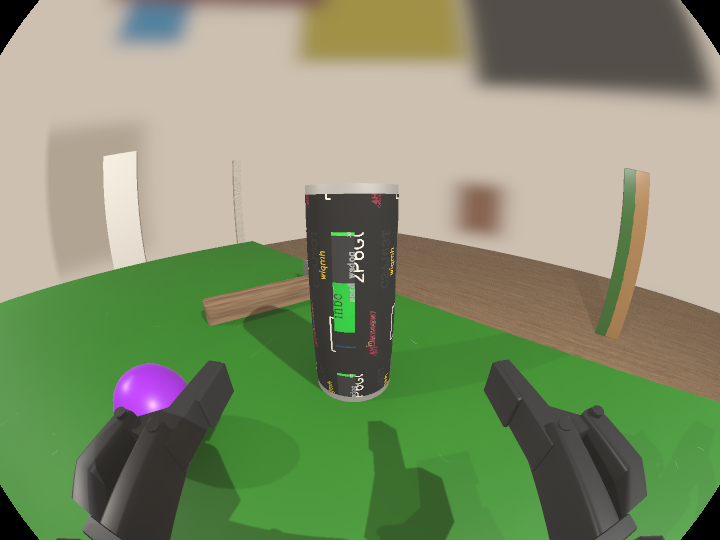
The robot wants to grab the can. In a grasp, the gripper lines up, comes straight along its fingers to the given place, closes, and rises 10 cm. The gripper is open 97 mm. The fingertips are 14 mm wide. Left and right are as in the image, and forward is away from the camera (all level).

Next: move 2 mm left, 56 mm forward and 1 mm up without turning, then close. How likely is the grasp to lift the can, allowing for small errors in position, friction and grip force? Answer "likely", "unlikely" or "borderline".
unlikely
